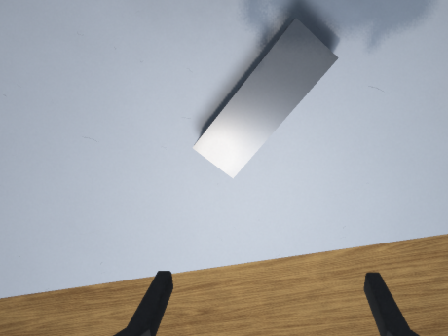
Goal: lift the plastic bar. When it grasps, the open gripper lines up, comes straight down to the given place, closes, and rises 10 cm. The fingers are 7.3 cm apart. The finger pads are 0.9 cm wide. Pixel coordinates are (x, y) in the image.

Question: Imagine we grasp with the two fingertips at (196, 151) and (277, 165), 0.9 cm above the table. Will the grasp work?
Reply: No
